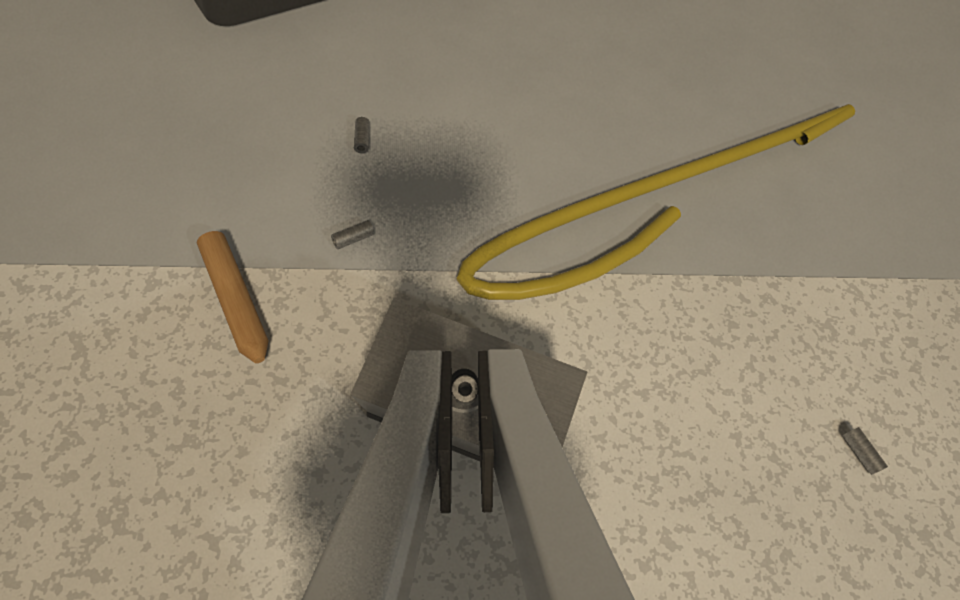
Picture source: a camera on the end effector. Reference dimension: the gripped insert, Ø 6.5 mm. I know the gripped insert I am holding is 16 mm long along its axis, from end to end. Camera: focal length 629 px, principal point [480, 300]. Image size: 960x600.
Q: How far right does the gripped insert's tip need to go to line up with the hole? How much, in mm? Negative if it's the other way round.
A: 0

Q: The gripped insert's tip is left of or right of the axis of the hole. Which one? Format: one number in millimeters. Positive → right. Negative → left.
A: 0

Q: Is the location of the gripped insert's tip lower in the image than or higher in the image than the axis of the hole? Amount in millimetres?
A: Lower, 4 mm

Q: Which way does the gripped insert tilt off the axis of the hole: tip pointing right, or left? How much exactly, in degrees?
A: Right, 1 deg

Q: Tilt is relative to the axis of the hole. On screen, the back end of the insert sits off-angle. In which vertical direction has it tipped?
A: Down

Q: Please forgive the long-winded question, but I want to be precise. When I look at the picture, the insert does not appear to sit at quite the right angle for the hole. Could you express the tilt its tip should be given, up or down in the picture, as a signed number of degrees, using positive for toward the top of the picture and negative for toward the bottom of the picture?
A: -6°

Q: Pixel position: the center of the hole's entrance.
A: [464, 382]

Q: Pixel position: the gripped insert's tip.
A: [465, 393]

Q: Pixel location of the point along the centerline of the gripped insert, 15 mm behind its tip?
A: [465, 389]

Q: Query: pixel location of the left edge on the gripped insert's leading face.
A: [452, 393]

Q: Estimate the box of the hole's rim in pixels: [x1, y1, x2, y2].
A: [449, 368, 478, 397]

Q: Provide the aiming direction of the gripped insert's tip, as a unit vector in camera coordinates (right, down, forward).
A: [-0.02, 0.20, 0.98]

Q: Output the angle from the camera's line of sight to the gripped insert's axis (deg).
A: 3 deg

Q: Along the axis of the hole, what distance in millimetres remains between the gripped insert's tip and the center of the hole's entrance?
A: Can't tell exactly from nearly end-on: about 2 to 21 mm. A look from the side would settle it.

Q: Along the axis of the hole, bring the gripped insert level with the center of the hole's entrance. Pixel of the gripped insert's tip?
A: [464, 397]
